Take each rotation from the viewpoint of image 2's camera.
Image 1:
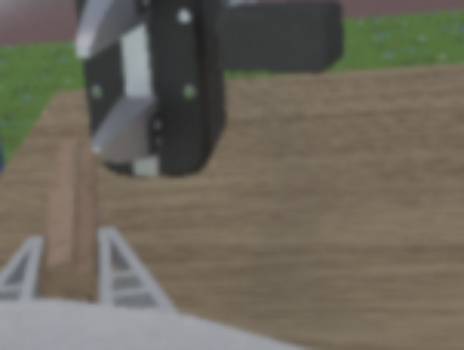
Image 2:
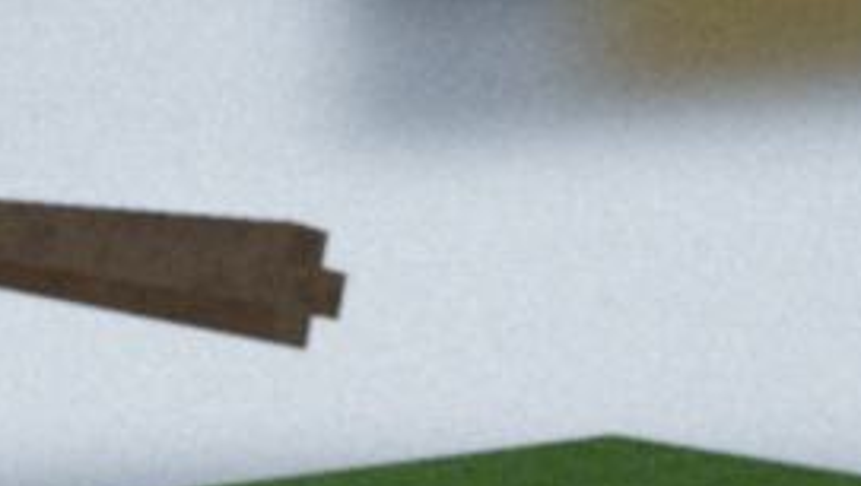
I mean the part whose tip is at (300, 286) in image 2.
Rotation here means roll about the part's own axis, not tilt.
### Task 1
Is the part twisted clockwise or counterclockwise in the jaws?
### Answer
clockwise
